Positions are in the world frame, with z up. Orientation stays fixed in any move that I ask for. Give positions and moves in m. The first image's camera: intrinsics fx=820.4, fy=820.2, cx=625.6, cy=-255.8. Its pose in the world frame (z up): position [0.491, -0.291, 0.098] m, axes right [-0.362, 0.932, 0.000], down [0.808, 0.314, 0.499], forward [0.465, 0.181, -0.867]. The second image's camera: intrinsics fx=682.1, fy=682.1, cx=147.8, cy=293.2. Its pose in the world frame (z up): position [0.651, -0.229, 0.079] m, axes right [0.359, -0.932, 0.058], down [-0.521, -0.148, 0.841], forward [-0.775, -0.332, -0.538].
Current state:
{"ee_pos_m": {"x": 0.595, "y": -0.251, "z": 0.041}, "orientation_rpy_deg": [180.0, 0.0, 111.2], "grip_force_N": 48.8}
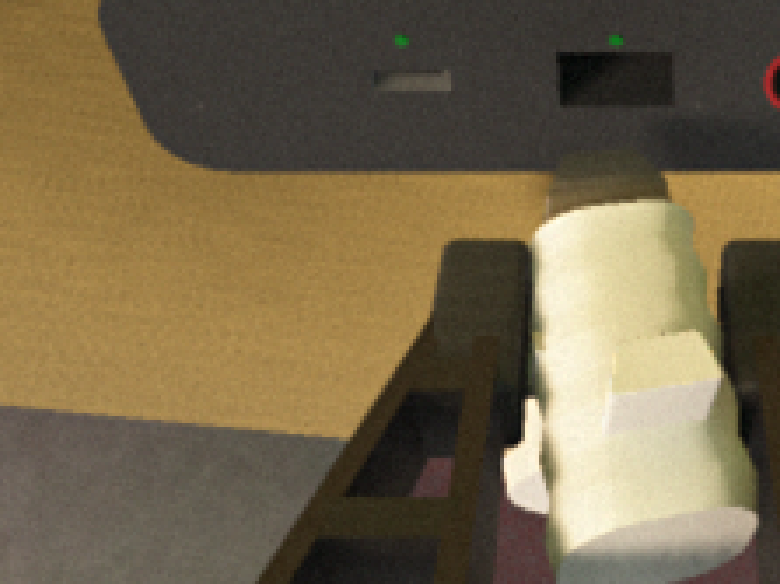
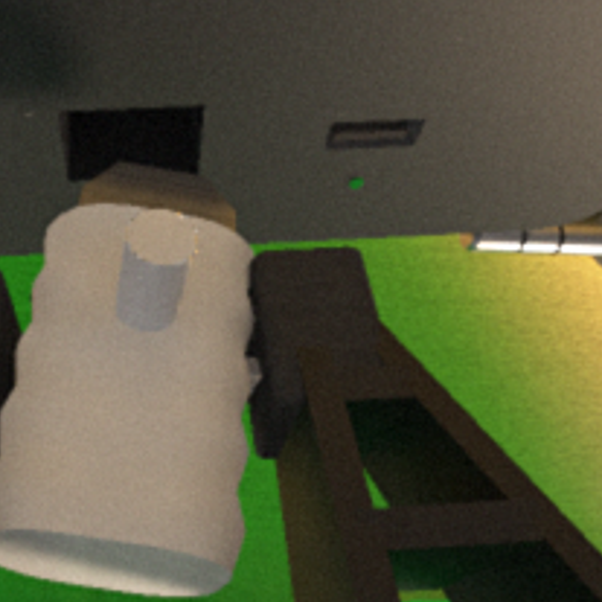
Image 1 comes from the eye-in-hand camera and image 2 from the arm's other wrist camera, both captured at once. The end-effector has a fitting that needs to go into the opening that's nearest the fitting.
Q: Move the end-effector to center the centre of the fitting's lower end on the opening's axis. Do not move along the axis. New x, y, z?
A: {"x": 0.590, "y": -0.250, "z": 0.041}
